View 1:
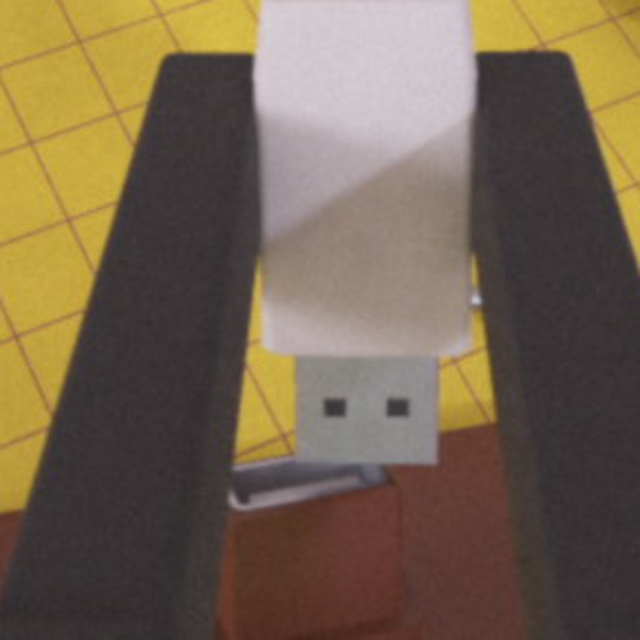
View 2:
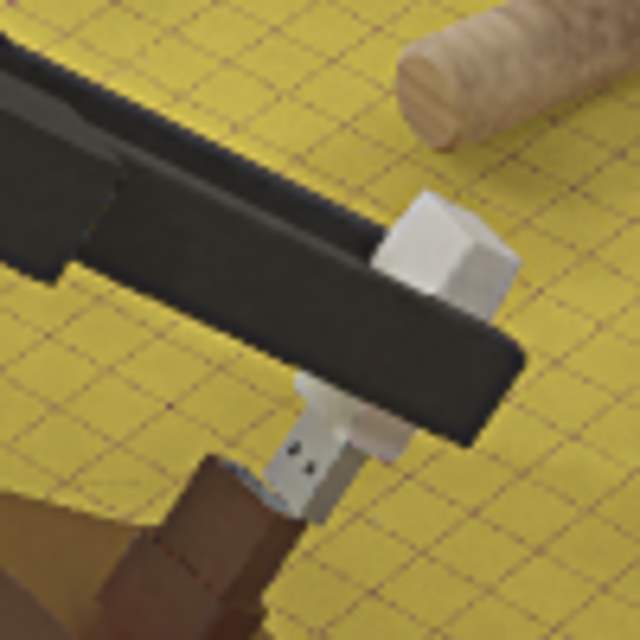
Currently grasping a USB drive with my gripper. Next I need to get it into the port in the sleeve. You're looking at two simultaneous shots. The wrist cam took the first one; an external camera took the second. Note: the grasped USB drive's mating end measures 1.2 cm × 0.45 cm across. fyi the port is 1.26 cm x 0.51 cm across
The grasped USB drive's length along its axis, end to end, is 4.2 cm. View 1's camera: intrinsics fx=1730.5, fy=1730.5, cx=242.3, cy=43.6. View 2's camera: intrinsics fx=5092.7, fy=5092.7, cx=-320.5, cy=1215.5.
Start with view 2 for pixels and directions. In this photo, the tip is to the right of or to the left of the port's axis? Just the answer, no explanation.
right

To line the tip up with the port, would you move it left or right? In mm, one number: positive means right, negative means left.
-4.6

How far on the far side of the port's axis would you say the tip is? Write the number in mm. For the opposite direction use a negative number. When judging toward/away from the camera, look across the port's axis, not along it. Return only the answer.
-3.5

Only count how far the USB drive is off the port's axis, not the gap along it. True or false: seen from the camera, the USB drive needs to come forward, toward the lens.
False

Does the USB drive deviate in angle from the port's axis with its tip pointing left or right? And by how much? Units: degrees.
0°

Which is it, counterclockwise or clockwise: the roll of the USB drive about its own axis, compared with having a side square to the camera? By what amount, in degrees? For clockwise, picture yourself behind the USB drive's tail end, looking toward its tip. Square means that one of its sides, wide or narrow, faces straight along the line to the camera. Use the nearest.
Can't tell exactly from this view: somewhere between 19° counterclockwise and 52° counterclockwise. A closer look or another angle would help.

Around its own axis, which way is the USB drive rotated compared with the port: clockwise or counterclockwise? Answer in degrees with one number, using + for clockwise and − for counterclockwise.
19
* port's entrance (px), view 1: (302, 476)
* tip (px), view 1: (366, 450)
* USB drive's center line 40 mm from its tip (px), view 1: (364, 10)
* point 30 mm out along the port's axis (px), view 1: (295, 155)
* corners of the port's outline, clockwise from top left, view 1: (223, 472), (362, 447), (382, 479), (239, 507)
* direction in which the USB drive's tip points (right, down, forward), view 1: [0.03, 0.94, 0.35]
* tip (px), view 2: (291, 501)
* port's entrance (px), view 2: (258, 487)
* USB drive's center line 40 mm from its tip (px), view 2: (463, 242)
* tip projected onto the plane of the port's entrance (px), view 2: (284, 511)
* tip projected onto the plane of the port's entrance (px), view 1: (366, 465)
